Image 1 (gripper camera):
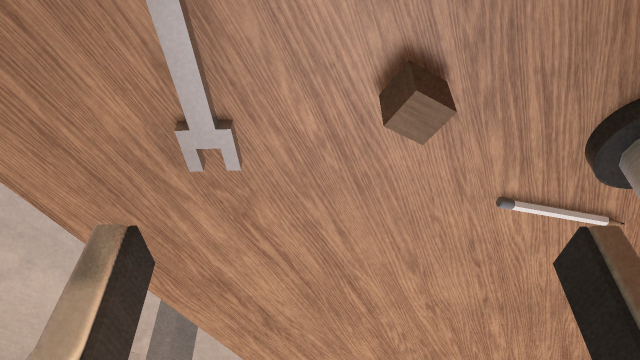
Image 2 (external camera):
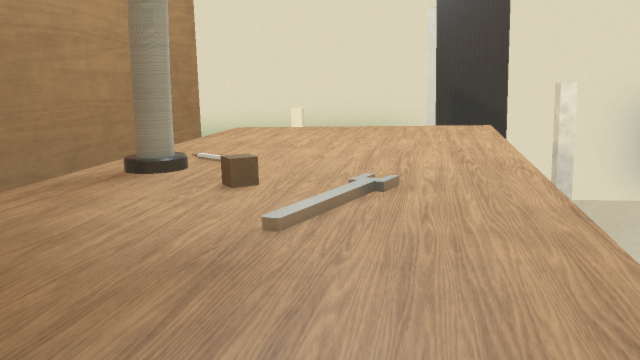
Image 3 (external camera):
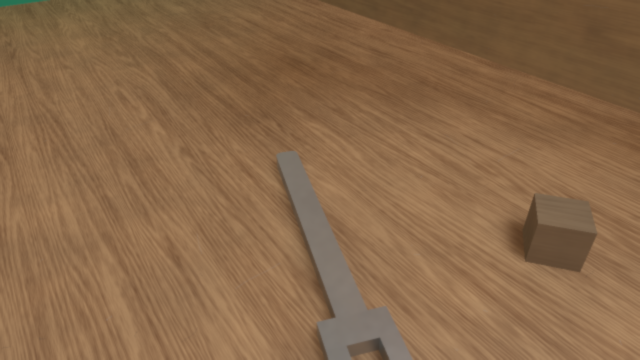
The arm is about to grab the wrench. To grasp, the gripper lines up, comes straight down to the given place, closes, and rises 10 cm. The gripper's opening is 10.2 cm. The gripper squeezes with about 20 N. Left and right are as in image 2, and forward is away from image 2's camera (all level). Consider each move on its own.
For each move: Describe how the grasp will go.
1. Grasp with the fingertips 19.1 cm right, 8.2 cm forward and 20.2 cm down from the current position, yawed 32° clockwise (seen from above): It swings in the fingers, since they grip too far from its center of mass.
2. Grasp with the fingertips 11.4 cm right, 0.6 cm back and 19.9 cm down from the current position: It's held firmly, and lifts cleanly.
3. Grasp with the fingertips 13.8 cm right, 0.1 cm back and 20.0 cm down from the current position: It's held firmly, and lifts cleanly.
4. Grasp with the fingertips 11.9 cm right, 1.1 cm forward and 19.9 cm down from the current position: It's held firmly, and lifts cleanly.
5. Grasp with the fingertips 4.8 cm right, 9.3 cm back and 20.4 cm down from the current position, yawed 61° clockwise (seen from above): It slips out as the fingers close.
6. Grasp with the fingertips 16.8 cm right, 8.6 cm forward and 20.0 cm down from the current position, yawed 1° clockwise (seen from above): It swings in the fingers, since they grip too far from its center of mass.
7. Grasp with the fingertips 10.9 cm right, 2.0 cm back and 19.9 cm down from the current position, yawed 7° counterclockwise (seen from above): It's held firmly, and lifts cleanly.
